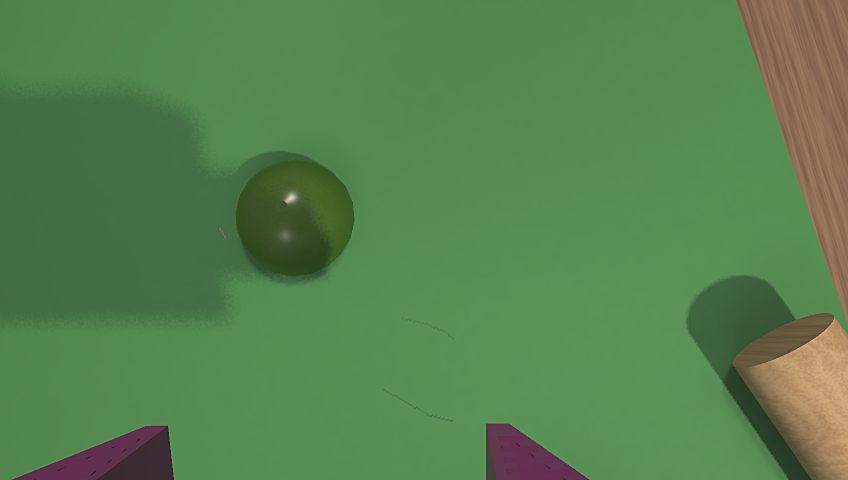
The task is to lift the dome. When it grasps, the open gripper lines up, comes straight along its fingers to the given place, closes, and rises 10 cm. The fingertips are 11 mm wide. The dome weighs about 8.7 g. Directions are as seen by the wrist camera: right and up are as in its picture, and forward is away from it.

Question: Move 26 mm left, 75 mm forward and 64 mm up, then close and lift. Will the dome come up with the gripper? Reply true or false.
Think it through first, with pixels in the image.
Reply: Open fingertips: (184, 163) and (375, 159)
Their height above the table: 16 mm
Way in: clear.
The fingers overlap it by 4 mm from their tips.
They meet a corner or a slope.
That's too steep for friction to hold.
Answer: false
